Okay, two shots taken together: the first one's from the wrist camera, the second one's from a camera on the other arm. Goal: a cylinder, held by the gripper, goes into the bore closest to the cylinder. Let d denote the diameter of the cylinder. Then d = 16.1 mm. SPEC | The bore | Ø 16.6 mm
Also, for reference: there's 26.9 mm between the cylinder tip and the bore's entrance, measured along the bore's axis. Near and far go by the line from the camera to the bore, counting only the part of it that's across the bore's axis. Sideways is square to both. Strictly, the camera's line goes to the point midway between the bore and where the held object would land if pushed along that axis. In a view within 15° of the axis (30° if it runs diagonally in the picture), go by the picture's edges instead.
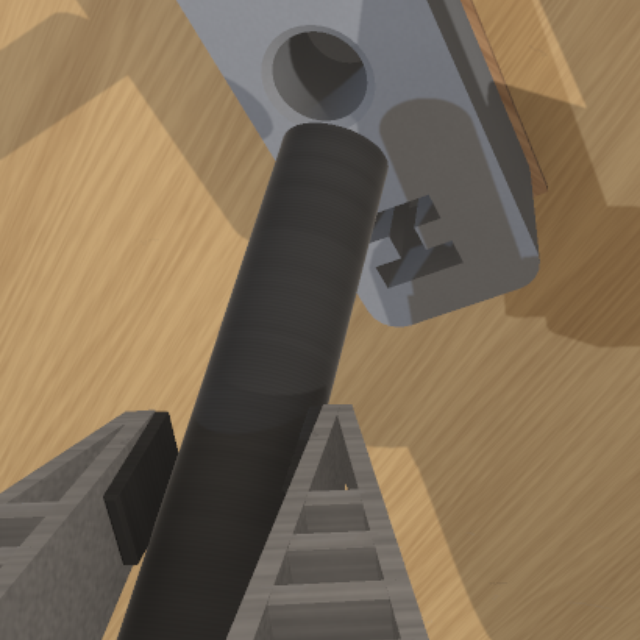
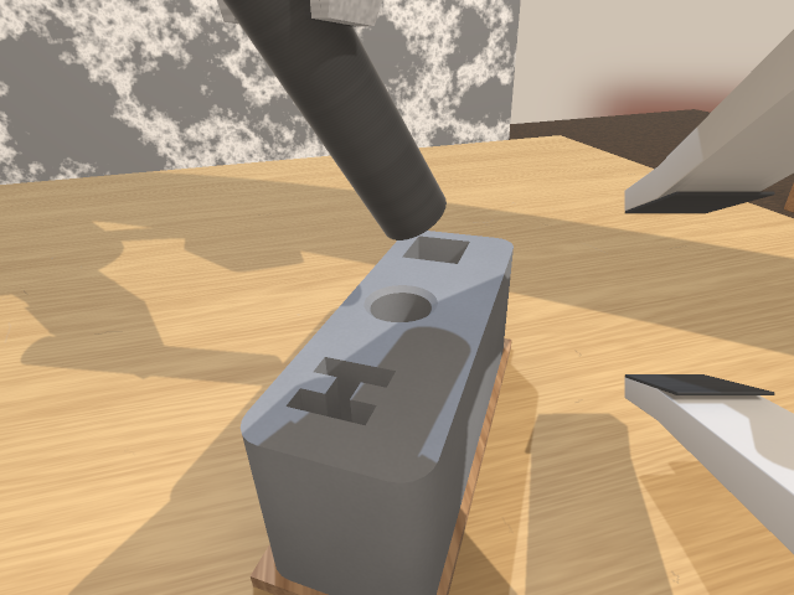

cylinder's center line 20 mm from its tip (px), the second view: (370, 144)
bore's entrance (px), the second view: (400, 302)
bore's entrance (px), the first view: (318, 80)

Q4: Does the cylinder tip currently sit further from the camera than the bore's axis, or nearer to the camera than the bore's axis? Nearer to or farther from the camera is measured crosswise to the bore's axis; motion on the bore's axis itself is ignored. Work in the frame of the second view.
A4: nearer

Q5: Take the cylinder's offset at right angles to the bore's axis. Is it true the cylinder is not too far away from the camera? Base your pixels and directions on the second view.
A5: Yes
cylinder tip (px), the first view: (336, 155)

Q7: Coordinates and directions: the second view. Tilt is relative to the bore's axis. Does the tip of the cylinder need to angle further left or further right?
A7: Further left

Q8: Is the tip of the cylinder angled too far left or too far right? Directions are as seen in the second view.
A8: Too far right

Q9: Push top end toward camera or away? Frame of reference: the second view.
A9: away

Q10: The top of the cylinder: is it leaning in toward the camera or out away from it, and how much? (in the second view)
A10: In toward the camera, 17 degrees
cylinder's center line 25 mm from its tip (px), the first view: (293, 301)
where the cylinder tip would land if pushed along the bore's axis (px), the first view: (358, 92)
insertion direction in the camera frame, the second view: [0.03, 0.87, 0.50]
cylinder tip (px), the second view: (414, 214)
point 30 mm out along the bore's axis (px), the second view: (397, 193)
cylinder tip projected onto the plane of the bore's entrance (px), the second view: (415, 314)
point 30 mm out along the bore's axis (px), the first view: (285, 152)
